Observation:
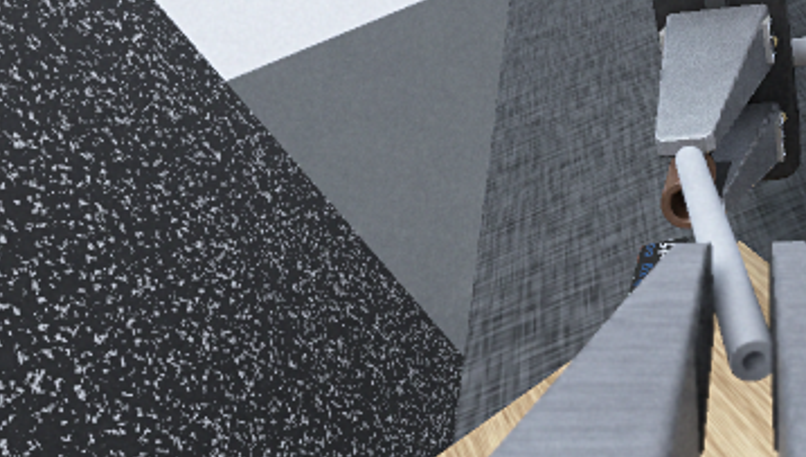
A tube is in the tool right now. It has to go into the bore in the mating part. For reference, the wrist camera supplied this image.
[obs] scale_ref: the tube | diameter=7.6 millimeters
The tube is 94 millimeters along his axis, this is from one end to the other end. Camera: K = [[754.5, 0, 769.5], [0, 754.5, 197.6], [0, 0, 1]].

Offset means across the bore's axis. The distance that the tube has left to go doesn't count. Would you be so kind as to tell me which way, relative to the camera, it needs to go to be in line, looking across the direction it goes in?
Away from the camera
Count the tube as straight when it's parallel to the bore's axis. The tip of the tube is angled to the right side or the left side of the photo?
It is angled to the left side.
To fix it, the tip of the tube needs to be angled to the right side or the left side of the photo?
It needs to be angled to the right side.
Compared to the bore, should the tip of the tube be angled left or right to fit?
Right.
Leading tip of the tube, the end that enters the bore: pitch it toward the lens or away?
Toward the lens
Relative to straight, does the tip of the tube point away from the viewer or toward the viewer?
away
